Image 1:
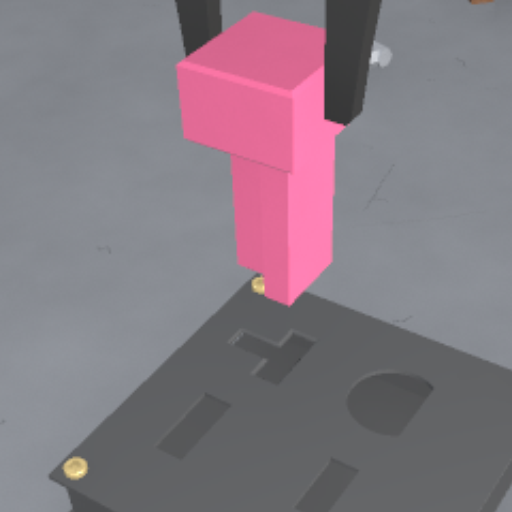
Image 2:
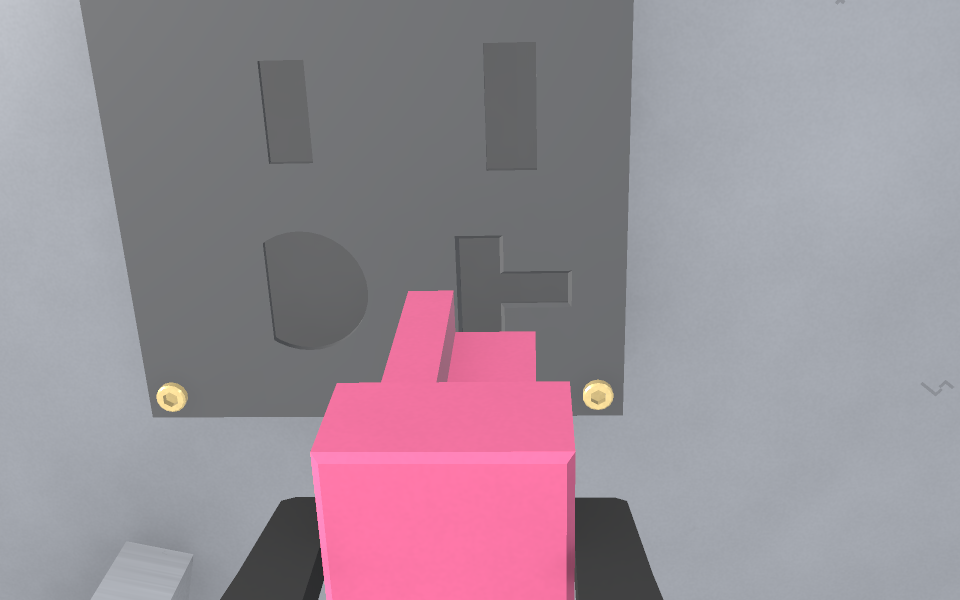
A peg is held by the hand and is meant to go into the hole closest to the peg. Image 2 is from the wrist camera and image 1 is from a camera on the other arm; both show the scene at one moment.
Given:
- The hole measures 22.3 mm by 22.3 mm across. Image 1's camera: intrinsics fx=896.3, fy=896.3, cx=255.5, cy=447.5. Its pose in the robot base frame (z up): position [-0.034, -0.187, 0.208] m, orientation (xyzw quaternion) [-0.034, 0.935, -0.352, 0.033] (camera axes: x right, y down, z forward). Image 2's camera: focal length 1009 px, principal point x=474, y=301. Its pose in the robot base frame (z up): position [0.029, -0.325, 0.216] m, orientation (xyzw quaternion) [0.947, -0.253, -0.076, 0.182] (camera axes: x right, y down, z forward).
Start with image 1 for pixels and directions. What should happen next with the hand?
Shift the peg 4.0 mm left and 5.9 mm away from the camera. Then guide it straight in.
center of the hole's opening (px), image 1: x=265, y=348
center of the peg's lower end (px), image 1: x=276, y=274
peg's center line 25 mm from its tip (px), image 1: x=274, y=195
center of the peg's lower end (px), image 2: x=473, y=345
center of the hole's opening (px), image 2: x=514, y=289
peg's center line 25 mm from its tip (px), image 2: x=465, y=413
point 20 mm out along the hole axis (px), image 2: x=512, y=329
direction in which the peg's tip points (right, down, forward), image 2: [0.05, -0.38, 0.92]
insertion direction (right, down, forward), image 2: [0.05, -0.38, 0.92]
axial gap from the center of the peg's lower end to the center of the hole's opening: 32.6 mm
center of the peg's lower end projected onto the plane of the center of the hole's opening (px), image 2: x=482, y=278
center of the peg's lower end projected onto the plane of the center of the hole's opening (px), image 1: x=279, y=360
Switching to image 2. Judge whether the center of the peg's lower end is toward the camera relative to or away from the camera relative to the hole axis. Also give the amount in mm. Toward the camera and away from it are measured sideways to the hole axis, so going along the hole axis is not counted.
2.0 mm toward
